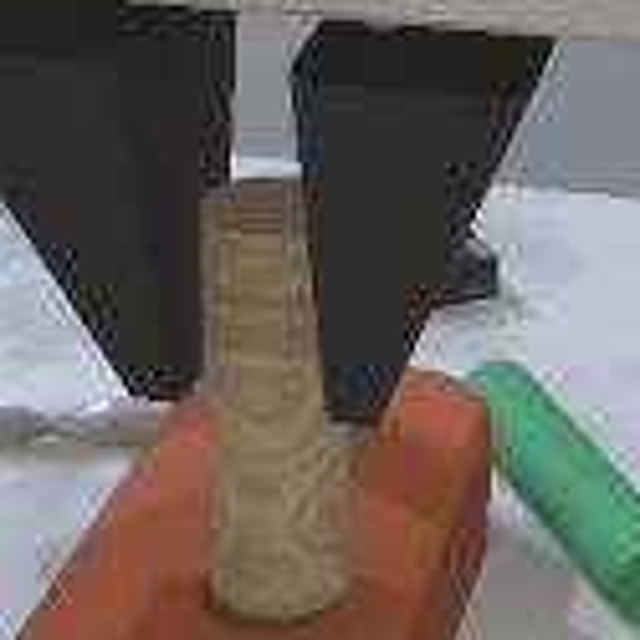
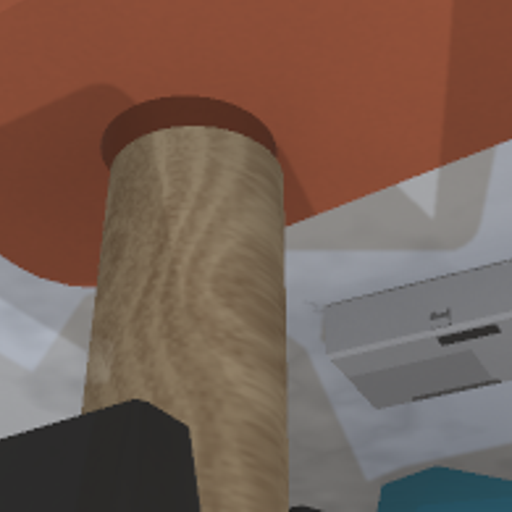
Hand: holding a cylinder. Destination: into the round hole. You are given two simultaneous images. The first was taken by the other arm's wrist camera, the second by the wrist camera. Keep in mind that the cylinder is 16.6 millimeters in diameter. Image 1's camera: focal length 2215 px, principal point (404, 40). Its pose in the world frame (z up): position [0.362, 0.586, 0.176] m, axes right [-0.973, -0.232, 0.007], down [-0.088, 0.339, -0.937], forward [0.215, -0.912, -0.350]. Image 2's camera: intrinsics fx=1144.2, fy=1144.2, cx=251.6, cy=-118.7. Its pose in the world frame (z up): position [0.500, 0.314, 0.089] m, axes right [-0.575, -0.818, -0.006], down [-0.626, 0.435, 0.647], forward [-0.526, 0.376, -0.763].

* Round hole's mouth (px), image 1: (267, 591)
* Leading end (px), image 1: (279, 576)
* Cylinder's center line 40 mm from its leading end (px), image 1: (274, 274)
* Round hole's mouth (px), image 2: (188, 152)
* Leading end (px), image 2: (196, 180)
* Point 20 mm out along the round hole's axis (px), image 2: (177, 351)
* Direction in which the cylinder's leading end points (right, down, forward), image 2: [0.01, -0.65, 0.76]
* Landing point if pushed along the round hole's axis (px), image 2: (197, 159)
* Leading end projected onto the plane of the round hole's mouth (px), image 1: (279, 593)
